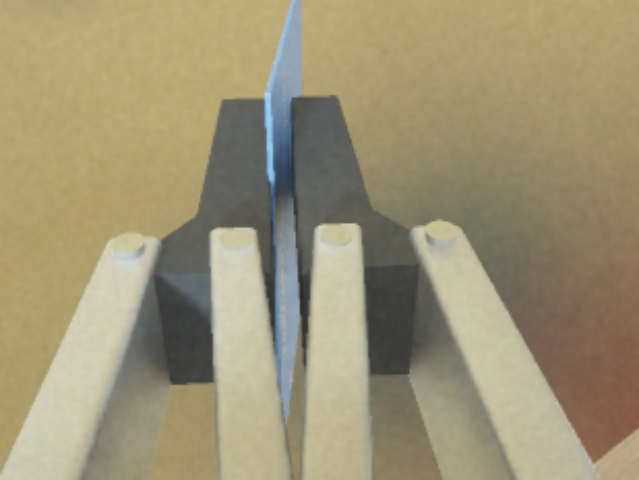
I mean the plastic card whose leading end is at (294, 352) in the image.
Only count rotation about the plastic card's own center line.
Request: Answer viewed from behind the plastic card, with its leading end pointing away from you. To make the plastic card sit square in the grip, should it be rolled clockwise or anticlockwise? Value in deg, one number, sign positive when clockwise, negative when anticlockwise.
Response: -8
